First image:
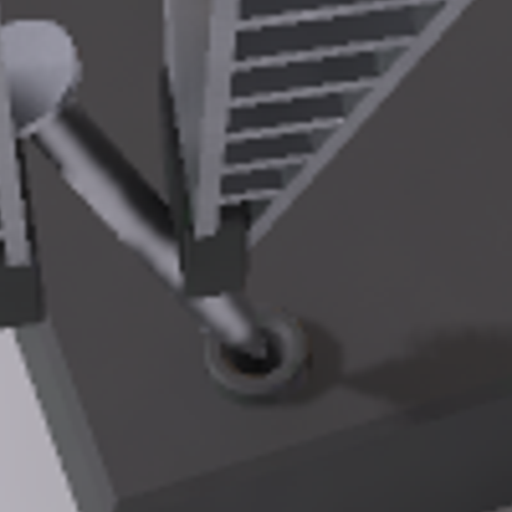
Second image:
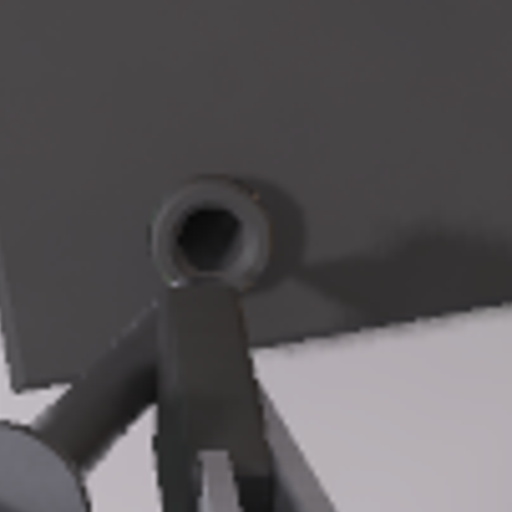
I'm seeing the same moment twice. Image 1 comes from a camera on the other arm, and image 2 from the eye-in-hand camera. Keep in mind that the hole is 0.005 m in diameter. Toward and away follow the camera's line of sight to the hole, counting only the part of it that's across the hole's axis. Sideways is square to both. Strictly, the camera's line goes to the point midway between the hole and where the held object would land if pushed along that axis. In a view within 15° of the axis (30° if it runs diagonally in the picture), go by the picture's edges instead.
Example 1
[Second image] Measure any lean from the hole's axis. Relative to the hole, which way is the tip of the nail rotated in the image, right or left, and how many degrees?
Right, 21 degrees
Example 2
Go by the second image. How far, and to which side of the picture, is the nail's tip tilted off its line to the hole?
21° to the right
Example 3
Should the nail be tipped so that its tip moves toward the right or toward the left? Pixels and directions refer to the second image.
Its tip should move toward the left.
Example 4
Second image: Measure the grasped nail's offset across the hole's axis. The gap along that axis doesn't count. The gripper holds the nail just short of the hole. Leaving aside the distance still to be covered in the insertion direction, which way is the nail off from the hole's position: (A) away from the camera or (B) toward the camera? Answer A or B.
A
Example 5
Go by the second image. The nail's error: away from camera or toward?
Away from the camera.
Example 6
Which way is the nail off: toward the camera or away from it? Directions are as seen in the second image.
Away from the camera, 2.2 mm.
